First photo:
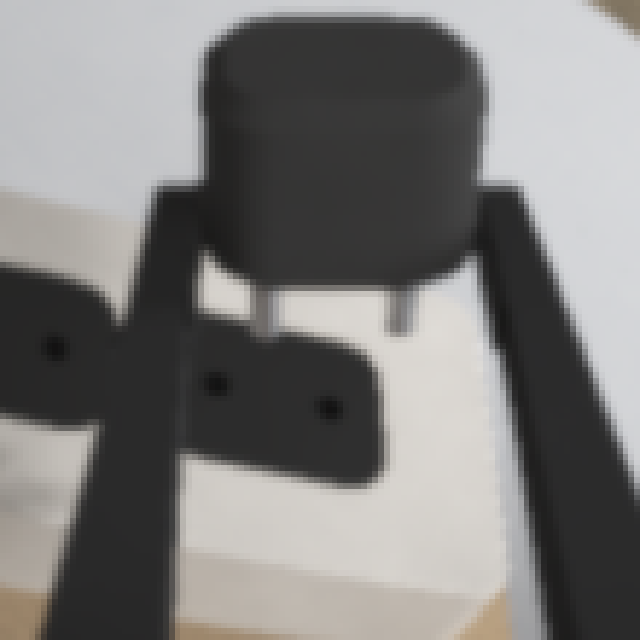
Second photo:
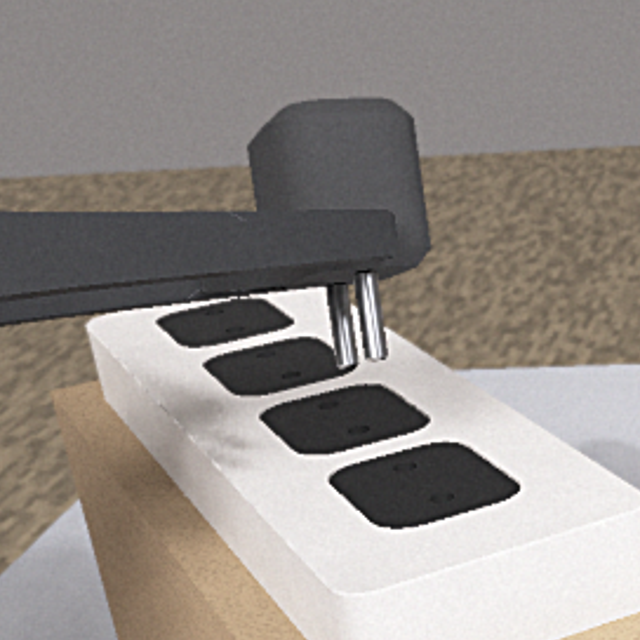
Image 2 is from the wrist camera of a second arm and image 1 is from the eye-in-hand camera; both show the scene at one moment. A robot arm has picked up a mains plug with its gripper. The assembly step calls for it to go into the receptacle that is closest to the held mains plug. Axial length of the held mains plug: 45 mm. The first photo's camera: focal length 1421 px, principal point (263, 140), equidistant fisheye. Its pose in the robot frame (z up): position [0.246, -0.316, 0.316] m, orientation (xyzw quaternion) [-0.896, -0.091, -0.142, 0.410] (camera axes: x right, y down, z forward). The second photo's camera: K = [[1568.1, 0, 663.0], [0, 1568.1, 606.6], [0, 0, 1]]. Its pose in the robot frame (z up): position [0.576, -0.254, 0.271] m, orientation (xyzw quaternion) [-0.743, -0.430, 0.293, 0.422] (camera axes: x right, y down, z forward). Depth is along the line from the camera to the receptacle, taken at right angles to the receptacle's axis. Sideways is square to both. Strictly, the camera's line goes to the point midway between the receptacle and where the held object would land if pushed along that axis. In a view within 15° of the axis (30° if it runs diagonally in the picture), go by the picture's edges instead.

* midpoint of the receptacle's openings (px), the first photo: (273, 396)
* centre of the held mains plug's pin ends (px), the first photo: (333, 331)
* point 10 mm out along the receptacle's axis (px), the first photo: (295, 358)
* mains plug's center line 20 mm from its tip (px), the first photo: (337, 218)
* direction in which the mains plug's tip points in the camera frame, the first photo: [0.00, 0.83, 0.56]
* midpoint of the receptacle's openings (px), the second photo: (422, 482)
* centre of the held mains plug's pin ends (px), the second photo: (362, 363)
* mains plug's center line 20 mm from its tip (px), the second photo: (346, 255)
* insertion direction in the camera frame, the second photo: [0.07, 0.88, 0.47]
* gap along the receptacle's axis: 26 mm
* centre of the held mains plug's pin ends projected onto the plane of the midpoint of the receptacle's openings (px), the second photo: (384, 492)
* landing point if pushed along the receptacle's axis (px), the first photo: (271, 436)
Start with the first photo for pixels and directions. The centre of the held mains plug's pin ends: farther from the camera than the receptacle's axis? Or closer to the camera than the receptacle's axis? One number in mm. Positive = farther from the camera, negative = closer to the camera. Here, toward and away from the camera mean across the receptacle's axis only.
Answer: -7
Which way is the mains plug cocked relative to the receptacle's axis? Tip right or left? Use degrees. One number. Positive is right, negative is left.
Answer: +21
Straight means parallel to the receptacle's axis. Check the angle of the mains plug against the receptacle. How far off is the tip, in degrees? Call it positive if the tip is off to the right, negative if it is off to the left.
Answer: +21°
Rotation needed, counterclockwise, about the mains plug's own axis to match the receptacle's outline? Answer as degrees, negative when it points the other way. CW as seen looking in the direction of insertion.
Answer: +1
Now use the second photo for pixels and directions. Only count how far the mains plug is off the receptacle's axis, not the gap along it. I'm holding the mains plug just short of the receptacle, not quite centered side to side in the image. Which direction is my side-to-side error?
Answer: Leftward.
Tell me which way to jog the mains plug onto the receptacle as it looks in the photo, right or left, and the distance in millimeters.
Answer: Right, 8 millimeters
